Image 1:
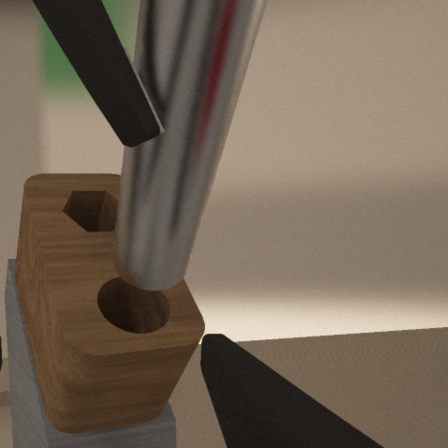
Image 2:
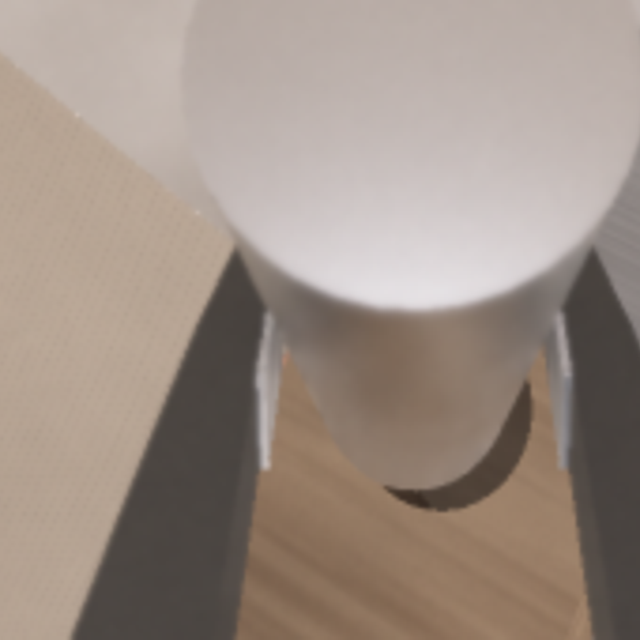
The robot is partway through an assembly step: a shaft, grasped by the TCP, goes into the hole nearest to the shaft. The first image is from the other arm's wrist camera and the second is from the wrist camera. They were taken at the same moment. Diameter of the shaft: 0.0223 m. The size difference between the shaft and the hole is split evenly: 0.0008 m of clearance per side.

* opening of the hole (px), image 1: [134, 303]
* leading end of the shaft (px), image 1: [150, 259]
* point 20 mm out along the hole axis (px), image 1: [150, 259]
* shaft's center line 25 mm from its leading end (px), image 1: [163, 196]
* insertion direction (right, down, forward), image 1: [-0.21, 0.67, 0.71]
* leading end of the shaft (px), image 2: [414, 382]
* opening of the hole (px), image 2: [440, 406]
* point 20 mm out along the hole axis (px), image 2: [413, 383]
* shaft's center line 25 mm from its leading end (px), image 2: [414, 349]
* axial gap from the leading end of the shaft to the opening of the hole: 19.8 mm
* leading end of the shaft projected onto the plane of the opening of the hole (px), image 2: [440, 405]
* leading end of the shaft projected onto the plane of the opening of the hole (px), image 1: [134, 303]
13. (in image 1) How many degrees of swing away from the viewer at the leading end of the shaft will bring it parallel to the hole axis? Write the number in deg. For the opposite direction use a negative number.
-8
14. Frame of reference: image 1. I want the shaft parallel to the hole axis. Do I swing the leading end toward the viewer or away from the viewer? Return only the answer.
toward
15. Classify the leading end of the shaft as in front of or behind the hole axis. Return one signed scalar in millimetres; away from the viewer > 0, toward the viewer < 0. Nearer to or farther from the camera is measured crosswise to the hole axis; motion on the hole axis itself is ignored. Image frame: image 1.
-0.1
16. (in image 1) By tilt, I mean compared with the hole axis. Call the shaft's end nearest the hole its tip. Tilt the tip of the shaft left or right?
Left
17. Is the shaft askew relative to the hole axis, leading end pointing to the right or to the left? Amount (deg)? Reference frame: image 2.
10° left
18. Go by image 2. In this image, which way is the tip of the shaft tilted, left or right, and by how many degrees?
Left, 10 degrees
